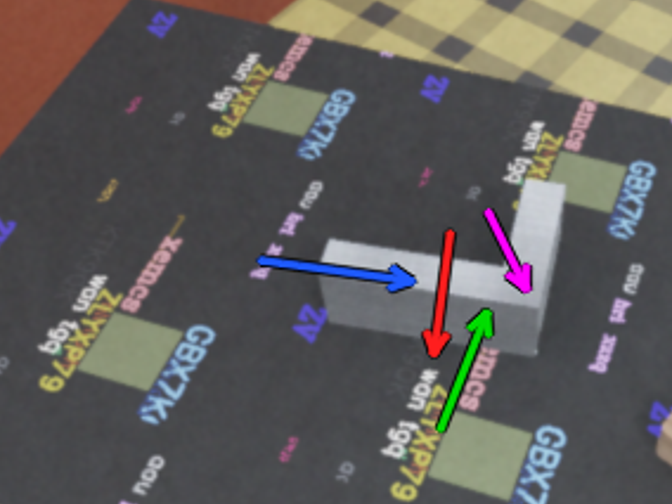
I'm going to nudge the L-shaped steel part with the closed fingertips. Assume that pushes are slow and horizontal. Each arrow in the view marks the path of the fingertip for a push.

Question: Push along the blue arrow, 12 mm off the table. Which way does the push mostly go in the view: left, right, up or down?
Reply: right

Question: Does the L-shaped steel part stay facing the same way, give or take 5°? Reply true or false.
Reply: true
